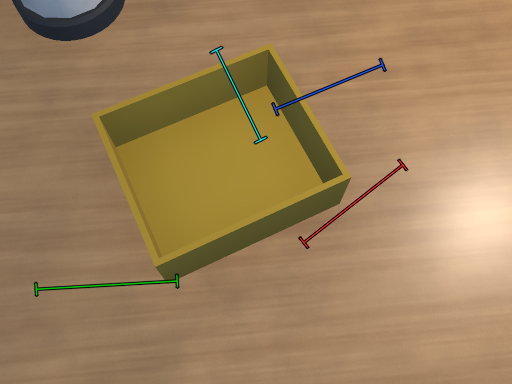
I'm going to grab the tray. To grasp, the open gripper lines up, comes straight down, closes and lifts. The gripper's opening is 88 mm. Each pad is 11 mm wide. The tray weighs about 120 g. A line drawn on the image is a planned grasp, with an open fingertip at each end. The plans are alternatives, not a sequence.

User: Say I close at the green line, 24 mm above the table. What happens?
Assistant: A finger catches its edge, and pushes it aside.

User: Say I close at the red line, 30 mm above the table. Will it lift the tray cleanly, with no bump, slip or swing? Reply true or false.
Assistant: false
